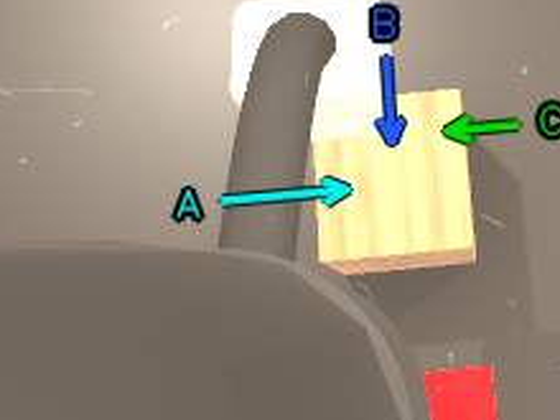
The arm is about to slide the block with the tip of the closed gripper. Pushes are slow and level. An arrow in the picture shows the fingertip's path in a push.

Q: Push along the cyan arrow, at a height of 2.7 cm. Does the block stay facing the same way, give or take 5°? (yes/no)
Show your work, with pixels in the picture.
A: The push goes from [223, 200] to [346, 189].
In the picture, it goes mostly right.
The center of mass is at [398, 186].
The push's line passes through the center of mass.
Pushing right, through the center of mass, slides it with almost no turn.
Answer: yes
